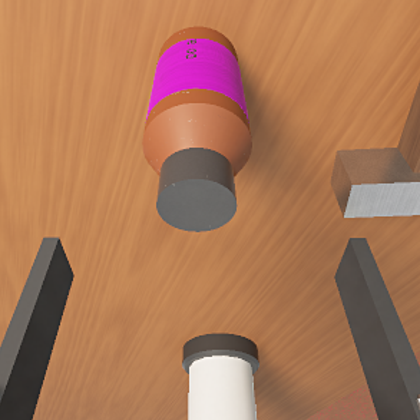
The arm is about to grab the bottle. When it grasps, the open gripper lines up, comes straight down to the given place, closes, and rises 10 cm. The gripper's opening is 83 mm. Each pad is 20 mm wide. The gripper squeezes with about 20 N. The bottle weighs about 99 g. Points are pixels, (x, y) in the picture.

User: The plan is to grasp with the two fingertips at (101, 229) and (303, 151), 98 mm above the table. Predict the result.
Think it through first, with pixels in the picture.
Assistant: Way in: clear.
The fingers overlap it by 5 mm from their tips.
Width at the pads: 27 mm
Once gripped, the pads press on it head-on.
Weight: about 99 g
Center of mass: (197, 109), 2 mm horizontally from the middle of where it's gripped
The pads can hold that.
Answer: It's held firmly, and lifts cleanly.
